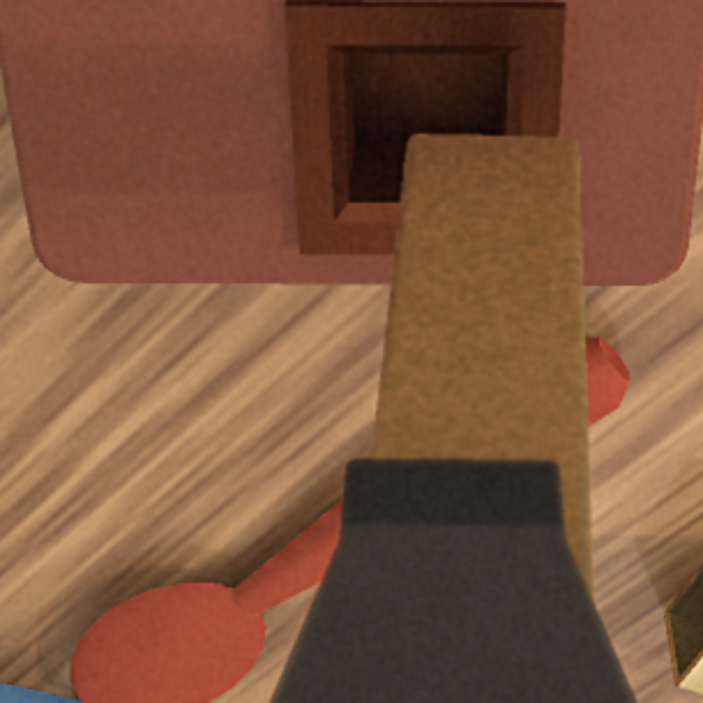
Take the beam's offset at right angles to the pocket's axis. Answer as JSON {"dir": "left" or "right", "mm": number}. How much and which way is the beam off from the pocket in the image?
{"dir": "right", "mm": 8}
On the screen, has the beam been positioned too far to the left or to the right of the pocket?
It has been positioned too far to the right.
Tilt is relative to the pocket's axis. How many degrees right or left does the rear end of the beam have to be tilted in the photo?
2.3° right.
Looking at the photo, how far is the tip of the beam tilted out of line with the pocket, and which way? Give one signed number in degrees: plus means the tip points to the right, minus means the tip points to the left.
2.3°
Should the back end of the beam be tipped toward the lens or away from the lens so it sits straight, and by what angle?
Toward the lens, 4.2°
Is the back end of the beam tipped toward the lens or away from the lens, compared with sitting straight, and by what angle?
Away from the lens, 4.2°
